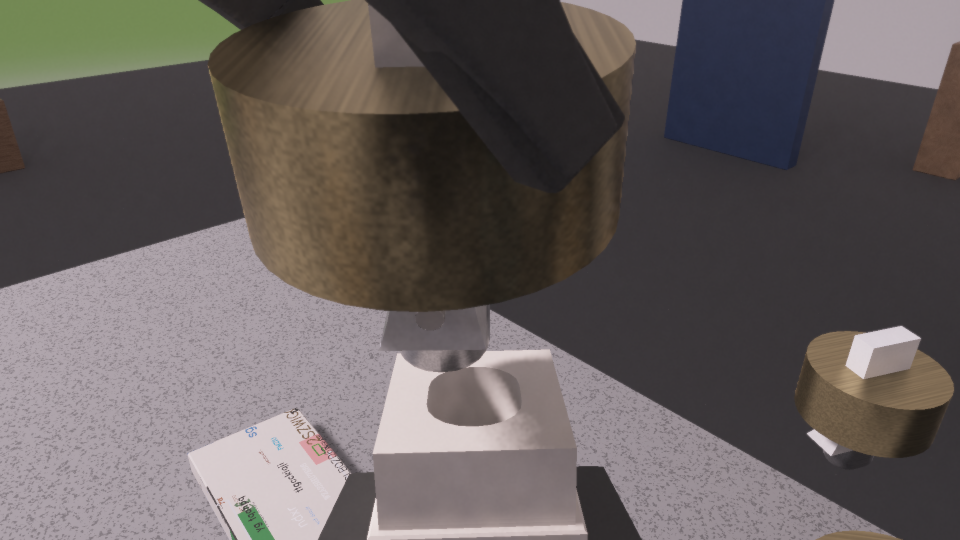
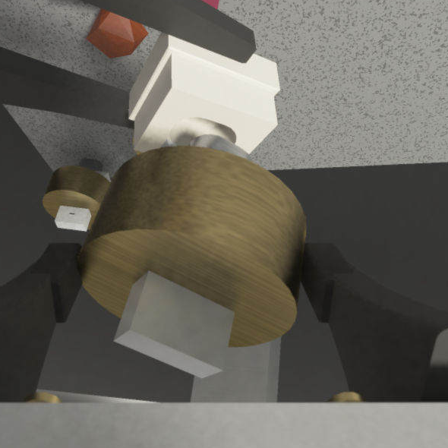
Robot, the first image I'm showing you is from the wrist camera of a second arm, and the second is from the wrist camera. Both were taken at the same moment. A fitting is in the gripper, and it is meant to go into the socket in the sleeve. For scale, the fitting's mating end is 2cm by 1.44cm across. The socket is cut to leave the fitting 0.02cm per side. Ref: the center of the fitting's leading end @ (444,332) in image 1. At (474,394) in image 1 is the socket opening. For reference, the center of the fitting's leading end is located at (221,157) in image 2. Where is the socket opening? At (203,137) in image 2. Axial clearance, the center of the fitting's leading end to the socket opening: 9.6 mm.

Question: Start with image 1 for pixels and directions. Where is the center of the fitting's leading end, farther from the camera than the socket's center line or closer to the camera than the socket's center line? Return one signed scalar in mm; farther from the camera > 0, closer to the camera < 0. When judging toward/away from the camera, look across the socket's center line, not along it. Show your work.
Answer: Image 1: tip at (444,332), socket at (474,394)
Image 2: tip at (221,157), socket at (203,137)
Let g be the gap along the axis, d the offset away from image 1's camera, and s the offset to the right in image 1
s ≈ -4.3 mm
In image 1 it looks 9.8 mm out along the axis: 0.89 g + 0.46 d + 0.01 s = 9.8
In image 2 it looks 4.7 mm across the axis (right is positive): 0.88 d - 0.48 s = 4.7
Solving: g = 9.5 mm, d = 3.0 mm
=> 3.0
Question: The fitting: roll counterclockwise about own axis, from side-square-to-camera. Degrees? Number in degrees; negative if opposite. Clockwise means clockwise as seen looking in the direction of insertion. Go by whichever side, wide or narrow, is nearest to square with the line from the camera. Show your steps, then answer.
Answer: Across its tip, its midline runs from (401,332) to (488,331)
Square to the camera, that would run from (401,335) to (487,328)
So it's rolled about 6° clockwise
=> -6
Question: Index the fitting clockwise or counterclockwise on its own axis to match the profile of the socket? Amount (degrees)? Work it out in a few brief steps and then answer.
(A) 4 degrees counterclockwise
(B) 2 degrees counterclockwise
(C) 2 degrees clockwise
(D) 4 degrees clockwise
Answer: Across its tip, its midline runs from (401,332) to (488,331)
Matched to the socket, that would run from (401,333) to (488,330)
So it's rolled about 2° clockwise
=> B
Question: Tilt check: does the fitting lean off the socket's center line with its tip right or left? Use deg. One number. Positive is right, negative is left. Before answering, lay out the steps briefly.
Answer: Tip at (444,332)
30 mm back along its center line: (432,157)
If it were straight, that would be at (437,140)
The difference has a component of 3.5 px left
At about 7.15 px/mm, that's 3.5 / 7.15 = 0.5 mm
Its back end leans asin(0.5 / 30) = 1° that way, so its tip points right
=> 1
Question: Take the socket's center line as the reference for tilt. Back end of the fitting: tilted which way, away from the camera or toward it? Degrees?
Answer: Toward the camera, 16°
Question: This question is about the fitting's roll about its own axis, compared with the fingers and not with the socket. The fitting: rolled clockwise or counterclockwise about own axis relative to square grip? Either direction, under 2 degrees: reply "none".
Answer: Clockwise
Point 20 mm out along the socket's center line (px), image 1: (470,273)
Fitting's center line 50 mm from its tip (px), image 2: (179,315)
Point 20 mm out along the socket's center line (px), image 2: (206,194)
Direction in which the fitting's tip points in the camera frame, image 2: [0.22, -0.81, 0.55]
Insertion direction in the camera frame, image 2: [-0.03, -0.90, 0.44]
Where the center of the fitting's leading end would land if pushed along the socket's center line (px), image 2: (219,131)
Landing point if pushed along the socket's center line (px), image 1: (447,386)
